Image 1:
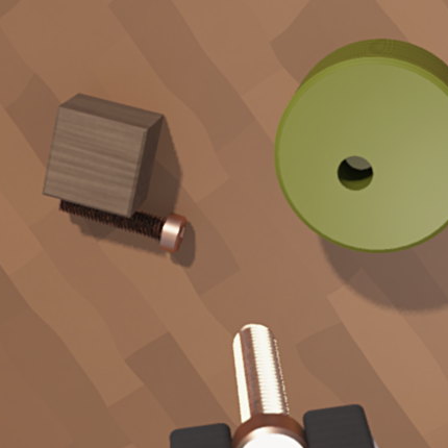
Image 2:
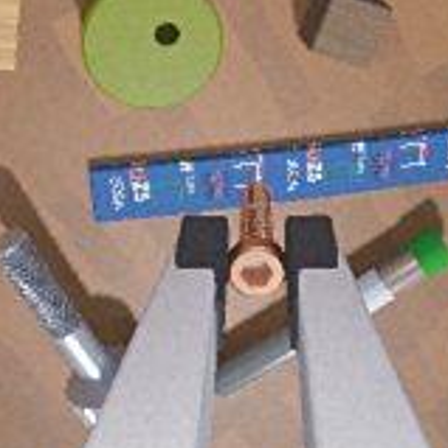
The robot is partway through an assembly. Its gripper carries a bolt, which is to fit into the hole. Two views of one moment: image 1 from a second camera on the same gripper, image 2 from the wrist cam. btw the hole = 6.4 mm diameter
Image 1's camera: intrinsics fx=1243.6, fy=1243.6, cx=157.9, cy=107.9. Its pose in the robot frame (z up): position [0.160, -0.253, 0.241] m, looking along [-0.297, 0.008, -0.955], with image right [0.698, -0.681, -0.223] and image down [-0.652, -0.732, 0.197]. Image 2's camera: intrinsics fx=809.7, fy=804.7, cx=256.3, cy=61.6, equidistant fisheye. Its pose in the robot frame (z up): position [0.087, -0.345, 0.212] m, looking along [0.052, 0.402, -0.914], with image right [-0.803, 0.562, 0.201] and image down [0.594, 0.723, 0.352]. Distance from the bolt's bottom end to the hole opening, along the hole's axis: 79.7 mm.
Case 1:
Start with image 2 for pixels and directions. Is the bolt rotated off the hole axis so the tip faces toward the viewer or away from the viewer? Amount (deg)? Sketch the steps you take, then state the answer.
Tip at (256, 194)
20 mm back along its center line: (256, 252)
If it were straight, that would be at (286, 266)
The difference has a component of 20.0 px toward the viewer
At about 5.77 px/mm, that's 20.0 / 5.77 = 3.5 mm
Its rear end leans asin(3.5 / 20) = 10° that way, so its tip points away from the viewer
So: 10° away
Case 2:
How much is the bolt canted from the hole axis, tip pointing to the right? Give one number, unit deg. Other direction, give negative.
9
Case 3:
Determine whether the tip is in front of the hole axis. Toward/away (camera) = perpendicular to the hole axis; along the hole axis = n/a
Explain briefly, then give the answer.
Image 2: tip at (256, 194), hole at (167, 34)
Image 1: tip at (254, 341), hole at (355, 173)
Let g be the gap along the axis, d the offset away from image 2's camera, and s the offset to the right in image 2
s ≈ 5.8 mm
In image 2 it looks 28.4 mm out along the axis: 0.33 g + 0.94 d - 0.04 s = 28.4
In image 1 it looks 22.4 mm out along the axis: 0.26 g - 0.75 d + 0.61 s = 22.4
Solving: g = 79.7 mm, d = 2.5 mm
So: No
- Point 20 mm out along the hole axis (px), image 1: (346, 203)
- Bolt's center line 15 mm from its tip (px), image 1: (264, 407)
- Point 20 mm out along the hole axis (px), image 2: (175, 63)
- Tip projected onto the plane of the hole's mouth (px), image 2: (191, 34)
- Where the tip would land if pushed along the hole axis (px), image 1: (320, 174)
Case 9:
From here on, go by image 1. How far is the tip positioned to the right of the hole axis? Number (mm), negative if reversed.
-5.7
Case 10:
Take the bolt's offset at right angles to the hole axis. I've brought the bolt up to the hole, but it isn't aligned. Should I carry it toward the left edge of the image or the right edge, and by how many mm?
The right edge, 5.7 mm
